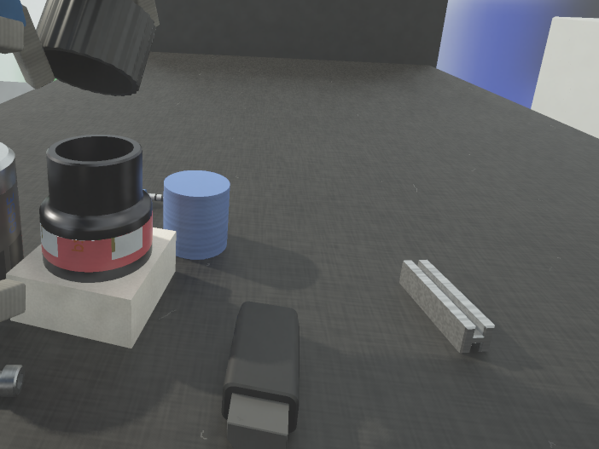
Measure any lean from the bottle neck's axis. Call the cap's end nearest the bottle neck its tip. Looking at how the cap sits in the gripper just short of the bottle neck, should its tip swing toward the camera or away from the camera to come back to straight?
Its tip should swing 29° away from the camera.
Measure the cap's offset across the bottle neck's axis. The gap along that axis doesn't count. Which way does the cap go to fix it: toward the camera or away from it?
Toward the camera, 6 mm.
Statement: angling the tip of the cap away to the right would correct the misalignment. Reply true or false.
true
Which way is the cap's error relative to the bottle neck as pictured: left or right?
Left
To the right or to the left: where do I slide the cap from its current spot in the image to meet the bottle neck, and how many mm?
To the right, 3 mm
